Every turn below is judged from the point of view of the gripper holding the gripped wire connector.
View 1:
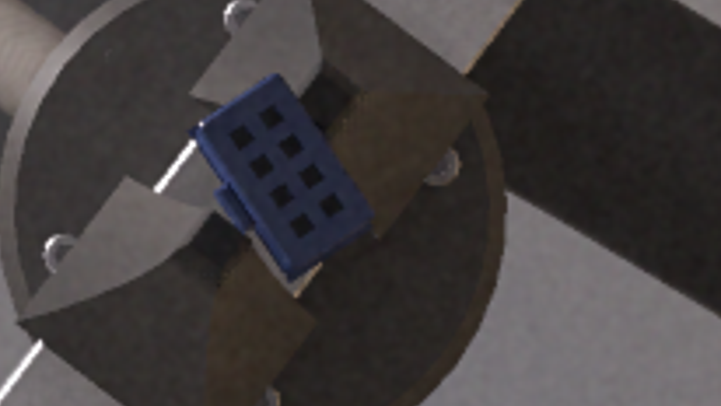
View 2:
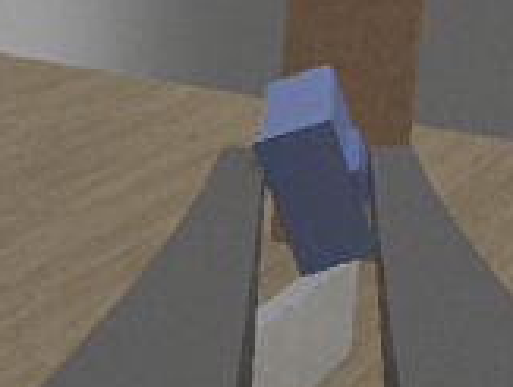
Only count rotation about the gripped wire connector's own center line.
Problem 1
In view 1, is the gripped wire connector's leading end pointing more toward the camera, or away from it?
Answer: toward
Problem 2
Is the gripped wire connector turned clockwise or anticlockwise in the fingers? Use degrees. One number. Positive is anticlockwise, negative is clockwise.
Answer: +19
